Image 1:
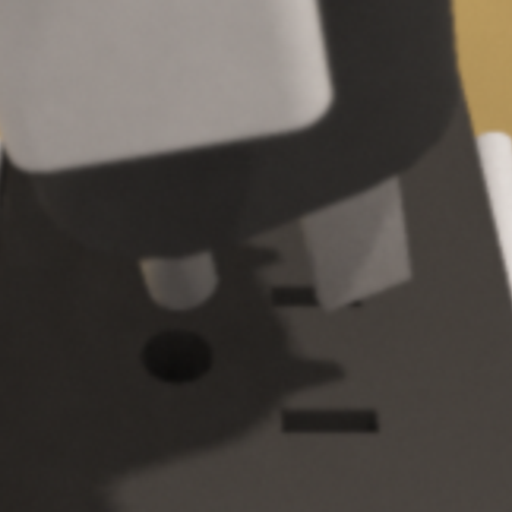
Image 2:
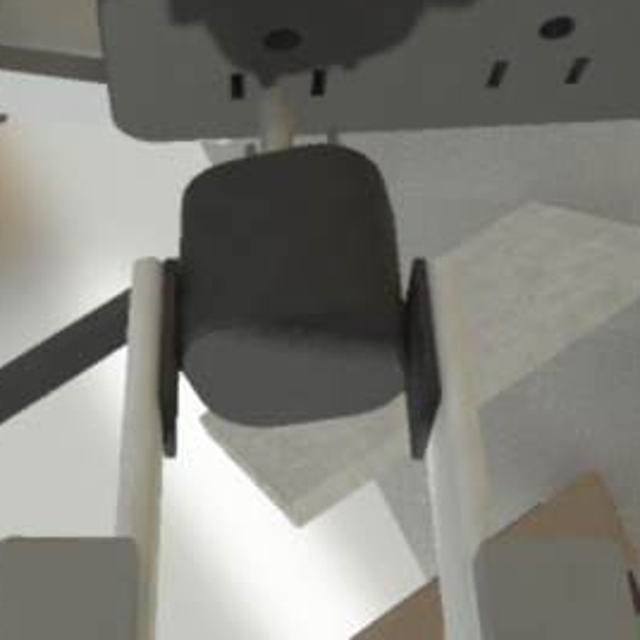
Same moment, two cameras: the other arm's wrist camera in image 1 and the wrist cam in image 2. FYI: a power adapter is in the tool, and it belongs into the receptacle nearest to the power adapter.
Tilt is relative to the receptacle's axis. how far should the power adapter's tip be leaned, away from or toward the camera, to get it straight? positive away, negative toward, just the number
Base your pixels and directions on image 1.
-5°
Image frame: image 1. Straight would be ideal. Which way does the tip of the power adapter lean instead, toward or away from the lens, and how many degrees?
Away from the lens, 5°
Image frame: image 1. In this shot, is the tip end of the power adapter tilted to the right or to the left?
It's tilted to the right.
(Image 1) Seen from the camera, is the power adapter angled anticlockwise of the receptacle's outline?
Yes
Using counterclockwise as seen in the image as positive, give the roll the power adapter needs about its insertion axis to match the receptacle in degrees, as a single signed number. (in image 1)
-18
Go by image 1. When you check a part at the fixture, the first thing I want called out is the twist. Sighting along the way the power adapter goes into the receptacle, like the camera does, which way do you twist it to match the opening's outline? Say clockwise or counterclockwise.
clockwise
